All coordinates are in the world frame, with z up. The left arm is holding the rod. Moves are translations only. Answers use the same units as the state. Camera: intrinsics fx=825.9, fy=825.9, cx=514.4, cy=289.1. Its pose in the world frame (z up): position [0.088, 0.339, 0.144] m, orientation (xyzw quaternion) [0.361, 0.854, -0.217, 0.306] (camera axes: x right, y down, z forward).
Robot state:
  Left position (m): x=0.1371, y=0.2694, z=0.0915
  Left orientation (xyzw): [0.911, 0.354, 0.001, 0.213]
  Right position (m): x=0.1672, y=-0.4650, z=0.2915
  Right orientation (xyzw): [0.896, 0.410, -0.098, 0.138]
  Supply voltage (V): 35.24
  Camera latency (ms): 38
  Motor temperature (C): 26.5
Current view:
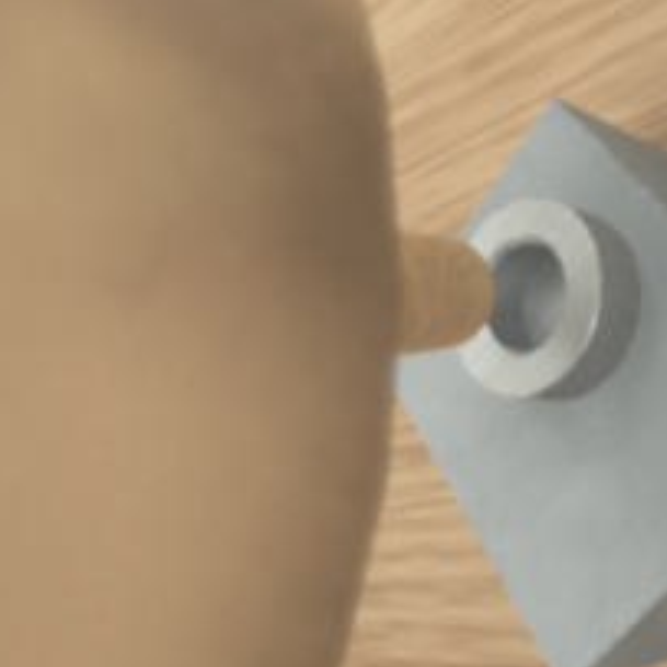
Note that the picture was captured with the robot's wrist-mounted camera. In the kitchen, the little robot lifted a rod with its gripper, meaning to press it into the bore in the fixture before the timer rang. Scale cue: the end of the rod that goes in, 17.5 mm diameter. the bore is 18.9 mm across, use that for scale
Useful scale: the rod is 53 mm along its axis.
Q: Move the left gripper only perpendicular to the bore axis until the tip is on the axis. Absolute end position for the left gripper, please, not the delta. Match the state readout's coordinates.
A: x=0.1358, y=0.2680, z=0.0915
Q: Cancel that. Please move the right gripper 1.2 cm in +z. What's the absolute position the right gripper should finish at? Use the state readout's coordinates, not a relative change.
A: x=0.1672, y=-0.4650, z=0.3035
